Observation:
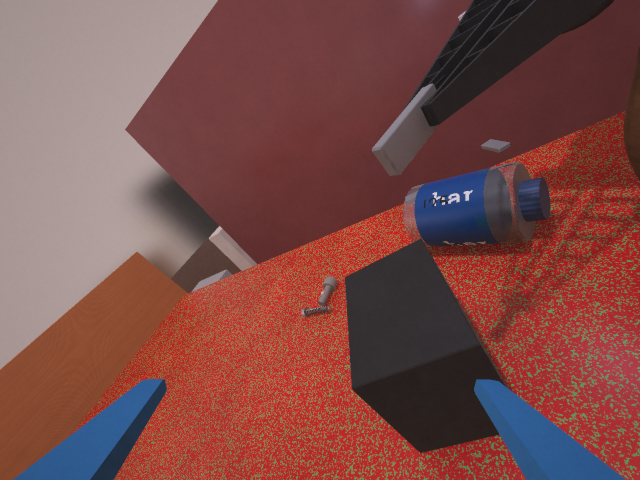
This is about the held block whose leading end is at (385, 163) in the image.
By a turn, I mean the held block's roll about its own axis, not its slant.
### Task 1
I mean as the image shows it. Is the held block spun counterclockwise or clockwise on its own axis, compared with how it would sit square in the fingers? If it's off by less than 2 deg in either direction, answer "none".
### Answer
none
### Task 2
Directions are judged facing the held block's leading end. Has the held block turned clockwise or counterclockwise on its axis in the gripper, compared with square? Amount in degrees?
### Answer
0 deg
